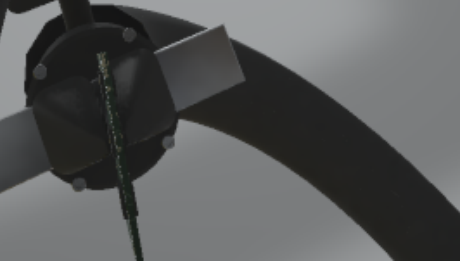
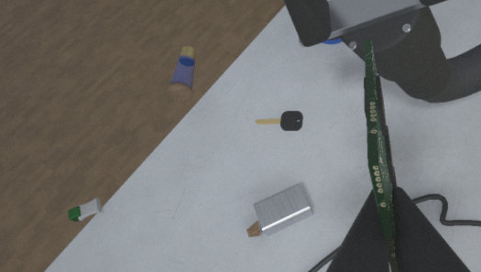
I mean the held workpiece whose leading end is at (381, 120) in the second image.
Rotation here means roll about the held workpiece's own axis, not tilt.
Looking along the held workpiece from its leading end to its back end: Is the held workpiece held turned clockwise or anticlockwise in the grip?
Clockwise
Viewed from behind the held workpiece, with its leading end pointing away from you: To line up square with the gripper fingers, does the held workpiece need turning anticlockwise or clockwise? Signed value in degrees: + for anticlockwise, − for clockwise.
-10
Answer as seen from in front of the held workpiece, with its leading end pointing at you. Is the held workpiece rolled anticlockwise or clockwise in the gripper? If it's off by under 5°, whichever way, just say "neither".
Clockwise
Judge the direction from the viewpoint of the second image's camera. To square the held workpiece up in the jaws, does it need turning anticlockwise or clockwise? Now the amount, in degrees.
Clockwise, 10°
